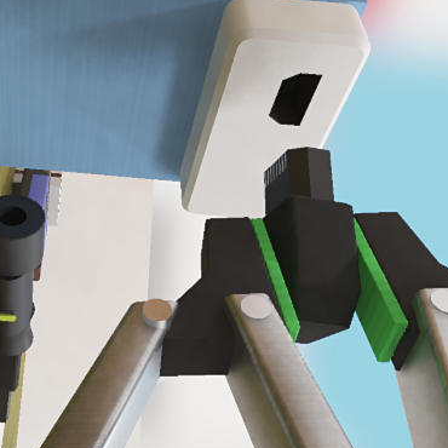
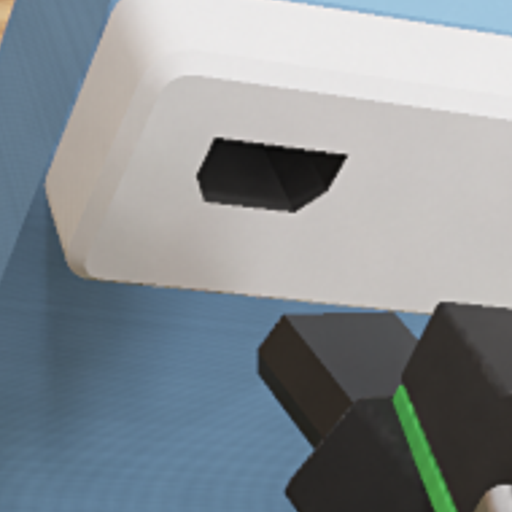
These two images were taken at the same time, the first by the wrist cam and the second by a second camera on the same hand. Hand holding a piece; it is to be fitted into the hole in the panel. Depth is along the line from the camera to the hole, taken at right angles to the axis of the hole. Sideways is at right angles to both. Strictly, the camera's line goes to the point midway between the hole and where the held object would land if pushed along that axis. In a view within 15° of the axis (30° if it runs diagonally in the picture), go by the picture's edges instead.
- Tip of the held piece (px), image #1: [292, 163]
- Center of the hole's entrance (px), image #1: [293, 99]
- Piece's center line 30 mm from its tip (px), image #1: [301, 310]
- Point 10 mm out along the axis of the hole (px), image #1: [300, 130]
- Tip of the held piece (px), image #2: [316, 340]
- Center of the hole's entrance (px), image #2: [265, 177]
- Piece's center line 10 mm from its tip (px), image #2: [380, 421]
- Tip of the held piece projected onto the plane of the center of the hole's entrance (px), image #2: [252, 202]
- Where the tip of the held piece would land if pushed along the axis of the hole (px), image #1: [278, 98]
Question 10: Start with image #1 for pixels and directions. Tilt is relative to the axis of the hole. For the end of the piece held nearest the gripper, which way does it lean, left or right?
left
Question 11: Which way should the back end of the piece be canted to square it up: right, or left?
It should be canted right.
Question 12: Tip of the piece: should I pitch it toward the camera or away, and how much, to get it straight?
Away, 15°
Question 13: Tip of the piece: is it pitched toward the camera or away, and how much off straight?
Toward, 15°
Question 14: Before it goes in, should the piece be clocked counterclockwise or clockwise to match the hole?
counterclockwise
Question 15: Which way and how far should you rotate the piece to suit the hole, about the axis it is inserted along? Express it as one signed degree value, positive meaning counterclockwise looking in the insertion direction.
+8°
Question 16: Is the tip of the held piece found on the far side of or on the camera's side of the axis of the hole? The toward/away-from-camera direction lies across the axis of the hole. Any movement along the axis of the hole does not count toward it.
Camera's side
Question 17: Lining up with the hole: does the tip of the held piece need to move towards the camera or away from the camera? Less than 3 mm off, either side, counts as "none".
none
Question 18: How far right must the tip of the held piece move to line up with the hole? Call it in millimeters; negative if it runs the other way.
3
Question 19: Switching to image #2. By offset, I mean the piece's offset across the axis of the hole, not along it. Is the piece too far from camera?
Yes
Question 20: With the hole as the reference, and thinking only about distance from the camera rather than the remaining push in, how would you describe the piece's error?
Further from the camera than the target
